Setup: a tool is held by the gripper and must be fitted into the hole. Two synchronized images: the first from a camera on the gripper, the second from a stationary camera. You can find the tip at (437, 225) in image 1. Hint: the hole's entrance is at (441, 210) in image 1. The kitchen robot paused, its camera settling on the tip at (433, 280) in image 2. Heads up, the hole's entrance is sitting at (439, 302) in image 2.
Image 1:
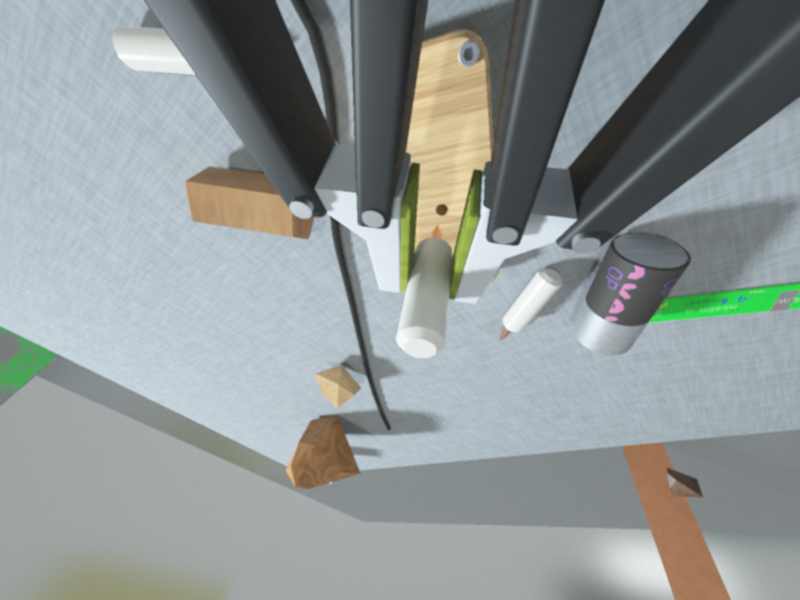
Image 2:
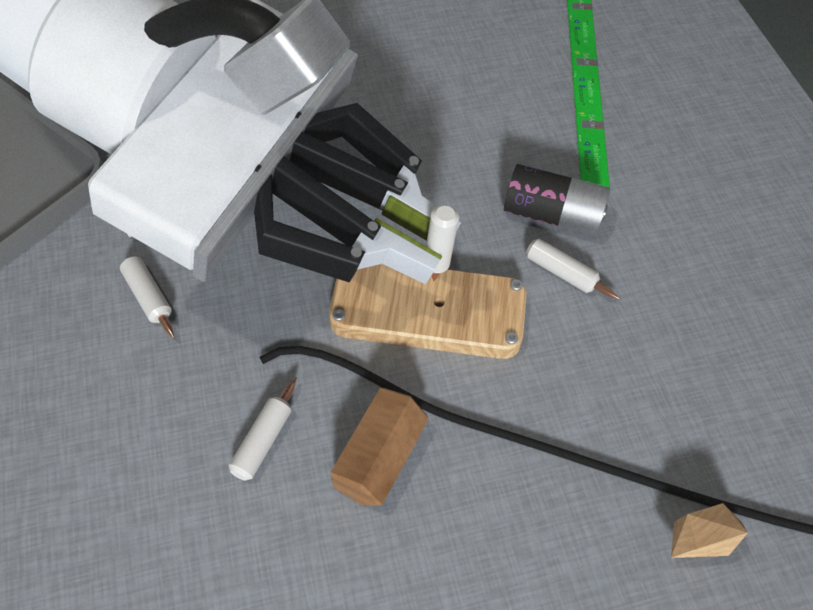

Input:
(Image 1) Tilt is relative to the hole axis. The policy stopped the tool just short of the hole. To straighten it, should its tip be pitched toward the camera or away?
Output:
Its tip should be pitched away from the camera.

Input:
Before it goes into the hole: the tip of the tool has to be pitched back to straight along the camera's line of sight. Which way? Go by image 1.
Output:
Away from the lens

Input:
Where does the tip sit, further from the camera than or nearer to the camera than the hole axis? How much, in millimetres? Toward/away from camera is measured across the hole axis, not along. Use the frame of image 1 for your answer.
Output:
3.5 mm nearer

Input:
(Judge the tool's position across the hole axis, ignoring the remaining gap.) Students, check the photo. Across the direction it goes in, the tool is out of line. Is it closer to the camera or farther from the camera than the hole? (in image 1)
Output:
Closer
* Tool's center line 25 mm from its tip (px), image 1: (430, 272)
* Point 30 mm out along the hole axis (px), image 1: (436, 253)
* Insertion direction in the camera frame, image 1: [0.16, -0.68, 0.71]
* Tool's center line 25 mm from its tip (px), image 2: (439, 250)
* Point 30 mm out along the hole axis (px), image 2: (442, 267)
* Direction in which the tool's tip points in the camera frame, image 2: [-0.06, 0.51, 0.86]
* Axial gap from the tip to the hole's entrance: 18.2 mm
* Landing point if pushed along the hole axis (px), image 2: (432, 301)
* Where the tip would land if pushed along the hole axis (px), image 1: (441, 201)

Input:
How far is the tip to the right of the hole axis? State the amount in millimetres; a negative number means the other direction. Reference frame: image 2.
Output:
-3.5

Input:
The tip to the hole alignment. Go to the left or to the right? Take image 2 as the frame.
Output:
Right
